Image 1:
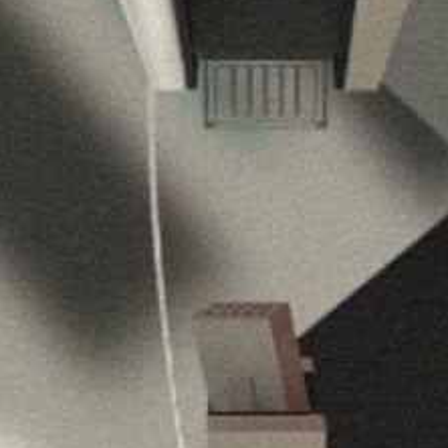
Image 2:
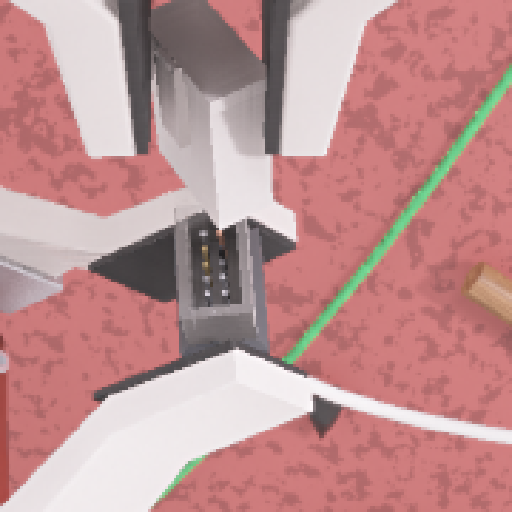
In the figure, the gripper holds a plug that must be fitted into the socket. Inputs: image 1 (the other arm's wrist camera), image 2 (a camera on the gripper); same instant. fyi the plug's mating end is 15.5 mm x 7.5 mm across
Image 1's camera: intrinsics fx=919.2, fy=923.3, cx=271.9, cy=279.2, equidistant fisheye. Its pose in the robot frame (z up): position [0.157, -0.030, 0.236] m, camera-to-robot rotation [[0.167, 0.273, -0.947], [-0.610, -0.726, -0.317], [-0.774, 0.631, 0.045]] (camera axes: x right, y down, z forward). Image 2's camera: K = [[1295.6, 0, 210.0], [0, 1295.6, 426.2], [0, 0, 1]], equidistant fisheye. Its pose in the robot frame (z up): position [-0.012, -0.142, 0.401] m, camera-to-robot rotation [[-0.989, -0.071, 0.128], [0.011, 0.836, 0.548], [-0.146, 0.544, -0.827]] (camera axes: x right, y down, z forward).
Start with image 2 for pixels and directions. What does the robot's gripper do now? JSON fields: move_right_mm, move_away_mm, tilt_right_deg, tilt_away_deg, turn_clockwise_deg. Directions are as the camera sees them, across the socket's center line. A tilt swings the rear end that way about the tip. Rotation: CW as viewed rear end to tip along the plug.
{"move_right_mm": -2.6, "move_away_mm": 4.9, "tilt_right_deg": -4, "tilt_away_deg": -10, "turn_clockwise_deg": 27}
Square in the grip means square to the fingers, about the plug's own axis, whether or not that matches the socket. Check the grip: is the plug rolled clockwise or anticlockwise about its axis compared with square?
Anticlockwise
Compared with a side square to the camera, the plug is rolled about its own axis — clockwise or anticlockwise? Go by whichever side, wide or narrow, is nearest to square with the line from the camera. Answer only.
Anticlockwise
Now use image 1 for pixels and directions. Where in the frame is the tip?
(239, 309)
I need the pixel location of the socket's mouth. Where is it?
(265, 124)
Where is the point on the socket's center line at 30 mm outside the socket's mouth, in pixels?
(265, 306)
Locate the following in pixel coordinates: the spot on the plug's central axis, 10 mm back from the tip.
(250, 362)
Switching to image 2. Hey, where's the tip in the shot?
(215, 178)
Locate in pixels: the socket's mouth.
(212, 258)
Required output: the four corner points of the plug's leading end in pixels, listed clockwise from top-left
(159, 152), (210, 128), (272, 206), (220, 231)
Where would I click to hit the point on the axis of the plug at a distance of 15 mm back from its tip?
(207, 95)
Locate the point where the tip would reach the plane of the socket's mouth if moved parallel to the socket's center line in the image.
(235, 283)
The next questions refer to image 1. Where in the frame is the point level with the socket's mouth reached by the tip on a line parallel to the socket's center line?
(237, 122)
